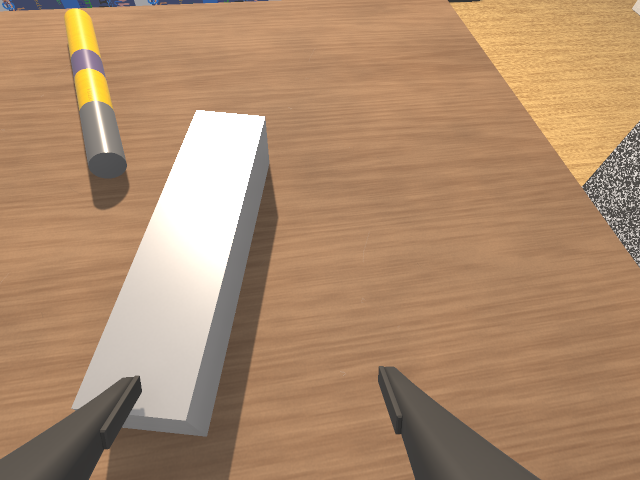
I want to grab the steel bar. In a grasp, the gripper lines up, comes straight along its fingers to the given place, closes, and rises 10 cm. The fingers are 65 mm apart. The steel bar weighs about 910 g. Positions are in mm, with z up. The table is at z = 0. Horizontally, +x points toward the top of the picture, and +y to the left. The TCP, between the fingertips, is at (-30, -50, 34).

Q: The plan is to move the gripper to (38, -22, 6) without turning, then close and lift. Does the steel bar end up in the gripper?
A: Yes

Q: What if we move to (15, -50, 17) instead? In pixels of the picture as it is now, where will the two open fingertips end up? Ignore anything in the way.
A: (187, 270) and (361, 265)

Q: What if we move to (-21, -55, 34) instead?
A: (168, 348) and (392, 340)
